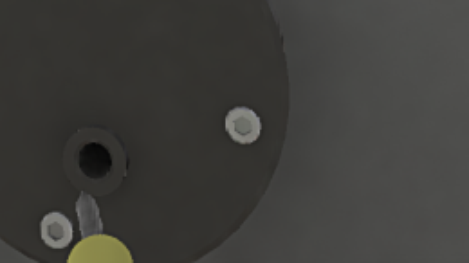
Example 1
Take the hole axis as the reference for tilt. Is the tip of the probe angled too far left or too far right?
Too far left
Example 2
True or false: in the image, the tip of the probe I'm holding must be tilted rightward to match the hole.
True
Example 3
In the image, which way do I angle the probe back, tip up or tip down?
Tip down
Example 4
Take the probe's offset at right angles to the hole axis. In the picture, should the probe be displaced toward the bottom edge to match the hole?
No
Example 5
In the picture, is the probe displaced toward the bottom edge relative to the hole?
Yes
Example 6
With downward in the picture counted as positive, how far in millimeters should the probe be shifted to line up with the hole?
-2.6 mm
